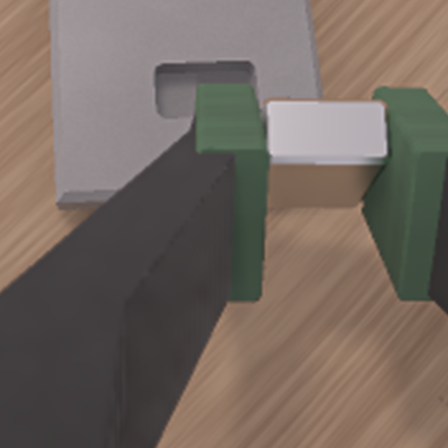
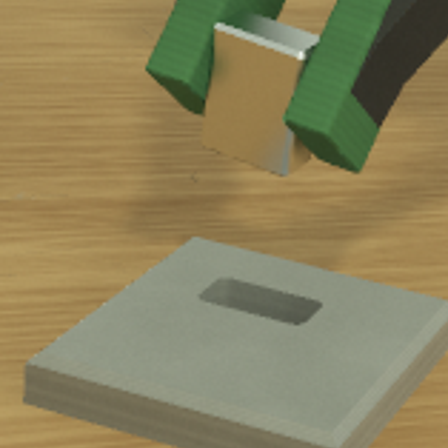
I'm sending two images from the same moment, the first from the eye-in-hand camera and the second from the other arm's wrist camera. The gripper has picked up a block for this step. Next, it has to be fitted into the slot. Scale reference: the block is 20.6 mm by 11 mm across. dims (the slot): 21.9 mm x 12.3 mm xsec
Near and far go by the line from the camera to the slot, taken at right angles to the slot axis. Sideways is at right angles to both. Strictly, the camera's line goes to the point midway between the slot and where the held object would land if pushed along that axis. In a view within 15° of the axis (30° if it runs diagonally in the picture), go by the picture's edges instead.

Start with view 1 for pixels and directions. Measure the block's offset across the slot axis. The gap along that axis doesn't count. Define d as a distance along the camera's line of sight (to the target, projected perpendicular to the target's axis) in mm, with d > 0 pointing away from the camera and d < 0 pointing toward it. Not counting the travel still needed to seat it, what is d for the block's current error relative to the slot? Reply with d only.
-12

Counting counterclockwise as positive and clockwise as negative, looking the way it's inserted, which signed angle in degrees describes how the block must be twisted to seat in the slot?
6°

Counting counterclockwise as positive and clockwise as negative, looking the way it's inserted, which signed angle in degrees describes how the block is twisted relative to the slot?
-6°

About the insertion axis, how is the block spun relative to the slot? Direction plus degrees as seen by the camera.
CW 6°

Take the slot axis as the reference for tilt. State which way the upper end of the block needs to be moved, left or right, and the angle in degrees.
Right, 7 degrees

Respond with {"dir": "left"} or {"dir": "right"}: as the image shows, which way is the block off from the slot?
{"dir": "right"}

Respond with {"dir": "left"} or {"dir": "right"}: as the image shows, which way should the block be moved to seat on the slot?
{"dir": "left"}
